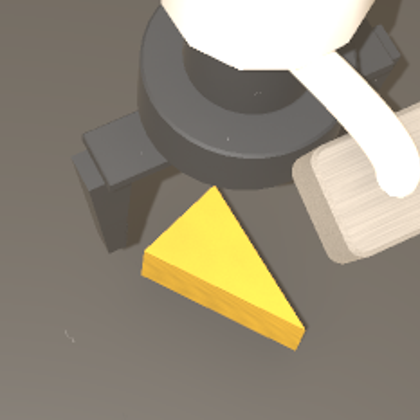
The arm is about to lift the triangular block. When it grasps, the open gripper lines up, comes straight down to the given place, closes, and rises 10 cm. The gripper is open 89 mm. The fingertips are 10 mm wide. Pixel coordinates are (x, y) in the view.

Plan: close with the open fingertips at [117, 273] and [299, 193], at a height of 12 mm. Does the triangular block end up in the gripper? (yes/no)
yes
